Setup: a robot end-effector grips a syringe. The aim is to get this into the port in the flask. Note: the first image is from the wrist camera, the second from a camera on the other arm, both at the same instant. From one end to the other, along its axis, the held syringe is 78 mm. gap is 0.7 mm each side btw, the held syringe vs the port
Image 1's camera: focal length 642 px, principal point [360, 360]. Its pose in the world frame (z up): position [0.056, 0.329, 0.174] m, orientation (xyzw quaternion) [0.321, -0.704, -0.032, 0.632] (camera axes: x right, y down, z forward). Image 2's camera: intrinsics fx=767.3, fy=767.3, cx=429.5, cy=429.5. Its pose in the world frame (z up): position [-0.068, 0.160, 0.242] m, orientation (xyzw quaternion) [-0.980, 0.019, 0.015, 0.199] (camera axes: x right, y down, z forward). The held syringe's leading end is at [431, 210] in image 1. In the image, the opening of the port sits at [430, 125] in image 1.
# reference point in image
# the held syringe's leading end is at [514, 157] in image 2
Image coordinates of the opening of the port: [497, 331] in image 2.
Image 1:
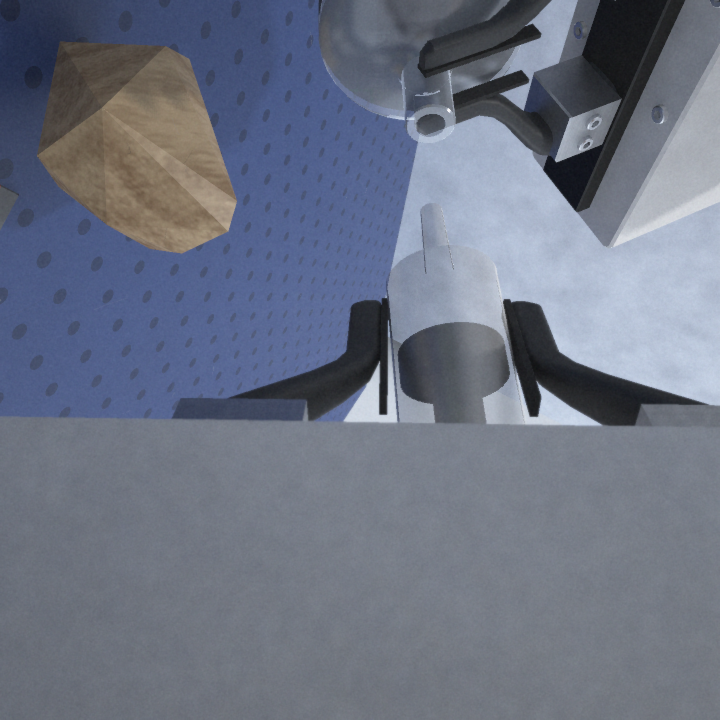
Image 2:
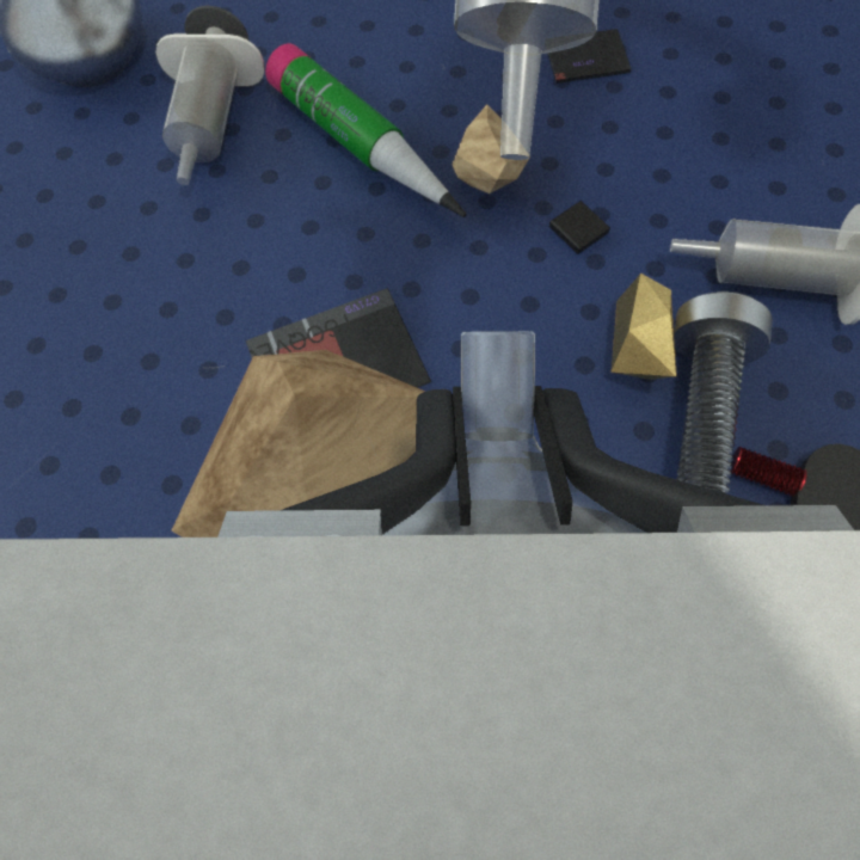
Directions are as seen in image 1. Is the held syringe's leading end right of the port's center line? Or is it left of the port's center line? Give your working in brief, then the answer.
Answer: Tip at [431, 210], port at [430, 125]
Gap along the axis ≈ 27.5 mm
Pushed straight in, it lands at [422, 116]
Its miss has a component of 7.3 px left
Scale that way ≈ 4.33 px/mm
Offset = 7.3 / 4.33 = 1.7 mm
So: left
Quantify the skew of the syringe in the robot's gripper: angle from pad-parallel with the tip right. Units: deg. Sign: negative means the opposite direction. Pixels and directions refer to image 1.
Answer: -4
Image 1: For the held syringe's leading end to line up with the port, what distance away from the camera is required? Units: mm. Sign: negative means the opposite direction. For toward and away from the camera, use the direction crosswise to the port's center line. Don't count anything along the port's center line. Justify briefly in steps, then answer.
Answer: Image 1: tip at [431, 210], port at [430, 125]
Image 2: tip at [514, 157], port at [497, 331]
Let g be the gap along the axis, d the offset away from image 1's camera, and s the offset to the right in image 1
s ≈ -1.7 mm
In image 1 it looks 16.9 mm out along the axis: 0.7 g + 0.72 d + 0.01 s = 16.9
In image 2 it looks 27.5 mm out along the axis: 1.0 g - 0.01 s = 27.5
Solving: g = 27.5 mm, d = -3.2 mm
So: 3.2
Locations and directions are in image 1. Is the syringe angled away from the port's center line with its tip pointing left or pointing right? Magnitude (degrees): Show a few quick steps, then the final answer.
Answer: Tip at [431, 210]
30 mm back along its center line: [447, 328]
If it were straight, that would be at [442, 334]
The difference has a component of 5.2 px right
At about 5.31 px/mm, that's 5.2 / 5.31 = 1.0 mm
Its rear end leans asin(1.0 / 30) = 2° that way, so its tip points left
So: left, 2°
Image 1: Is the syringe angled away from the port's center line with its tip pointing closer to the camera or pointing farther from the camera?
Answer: farther
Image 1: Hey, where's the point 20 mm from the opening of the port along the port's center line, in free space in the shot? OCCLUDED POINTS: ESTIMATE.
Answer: [437, 191]
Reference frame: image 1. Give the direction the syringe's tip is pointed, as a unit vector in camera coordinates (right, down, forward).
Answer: [-0.05, -0.86, 0.51]
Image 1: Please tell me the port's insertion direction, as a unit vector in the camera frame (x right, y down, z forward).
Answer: [-0.03, -0.90, 0.44]
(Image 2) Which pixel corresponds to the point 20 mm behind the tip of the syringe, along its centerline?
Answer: [525, 22]
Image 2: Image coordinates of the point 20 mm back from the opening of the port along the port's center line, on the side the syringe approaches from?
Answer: [498, 203]
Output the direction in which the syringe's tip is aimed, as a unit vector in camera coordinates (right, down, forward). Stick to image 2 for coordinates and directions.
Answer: [-0.06, 0.99, 0.16]
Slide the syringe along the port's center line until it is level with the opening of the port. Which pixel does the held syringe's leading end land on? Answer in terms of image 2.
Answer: [513, 331]
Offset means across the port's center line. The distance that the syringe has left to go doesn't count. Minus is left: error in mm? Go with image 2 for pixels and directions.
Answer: 2.6 mm
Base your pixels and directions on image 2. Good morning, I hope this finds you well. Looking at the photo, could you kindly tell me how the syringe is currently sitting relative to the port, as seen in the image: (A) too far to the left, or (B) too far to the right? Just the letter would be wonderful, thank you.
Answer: B
